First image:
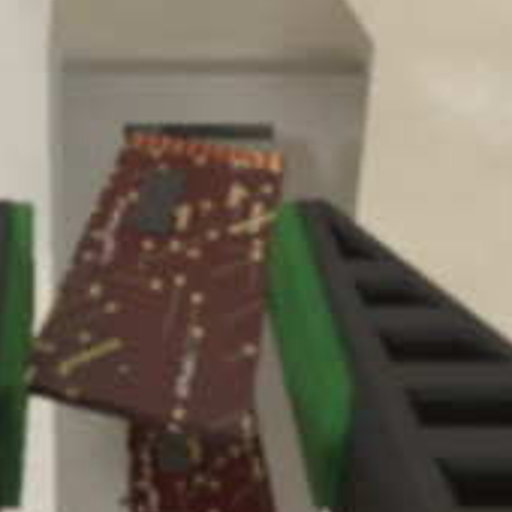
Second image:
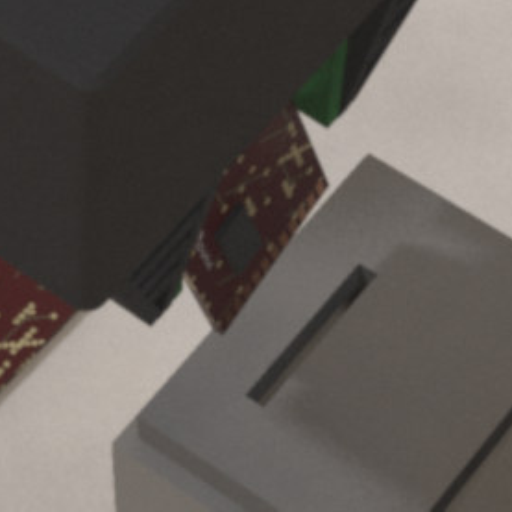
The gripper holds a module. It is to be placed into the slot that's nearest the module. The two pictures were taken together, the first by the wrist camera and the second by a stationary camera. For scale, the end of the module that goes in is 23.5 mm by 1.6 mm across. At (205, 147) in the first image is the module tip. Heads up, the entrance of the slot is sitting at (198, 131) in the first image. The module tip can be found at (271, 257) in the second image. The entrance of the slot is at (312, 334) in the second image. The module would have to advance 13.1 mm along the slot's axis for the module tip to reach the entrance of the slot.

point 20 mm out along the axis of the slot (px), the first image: (215, 211)
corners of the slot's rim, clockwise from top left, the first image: (124, 124), (274, 124), (273, 139), (123, 139)
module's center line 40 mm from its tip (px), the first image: (146, 350)
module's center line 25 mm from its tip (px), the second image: (234, 181)
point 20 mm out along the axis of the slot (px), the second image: (315, 246)
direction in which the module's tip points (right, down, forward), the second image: [0.23, 0.44, 0.87]
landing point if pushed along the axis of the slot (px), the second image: (270, 314)
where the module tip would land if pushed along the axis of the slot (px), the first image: (195, 100)
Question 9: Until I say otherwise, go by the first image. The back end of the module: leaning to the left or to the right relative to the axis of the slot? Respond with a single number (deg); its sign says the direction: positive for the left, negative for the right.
16
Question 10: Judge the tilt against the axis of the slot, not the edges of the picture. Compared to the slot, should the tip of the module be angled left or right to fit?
Left.
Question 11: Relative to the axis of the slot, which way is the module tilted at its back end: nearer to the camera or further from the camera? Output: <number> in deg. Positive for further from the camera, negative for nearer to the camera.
-5
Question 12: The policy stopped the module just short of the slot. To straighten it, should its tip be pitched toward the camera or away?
Its tip should be pitched toward the camera.
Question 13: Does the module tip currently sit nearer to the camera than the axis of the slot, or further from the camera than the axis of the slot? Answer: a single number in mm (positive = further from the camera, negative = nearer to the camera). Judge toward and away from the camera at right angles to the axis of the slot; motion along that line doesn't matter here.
-6.0
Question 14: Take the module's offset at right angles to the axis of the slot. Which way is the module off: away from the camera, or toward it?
toward
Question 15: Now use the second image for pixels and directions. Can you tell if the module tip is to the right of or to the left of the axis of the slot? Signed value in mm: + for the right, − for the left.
-5.3
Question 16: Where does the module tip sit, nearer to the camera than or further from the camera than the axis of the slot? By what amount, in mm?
further, 2.7 mm
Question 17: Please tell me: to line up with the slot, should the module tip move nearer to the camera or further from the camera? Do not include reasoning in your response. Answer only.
nearer
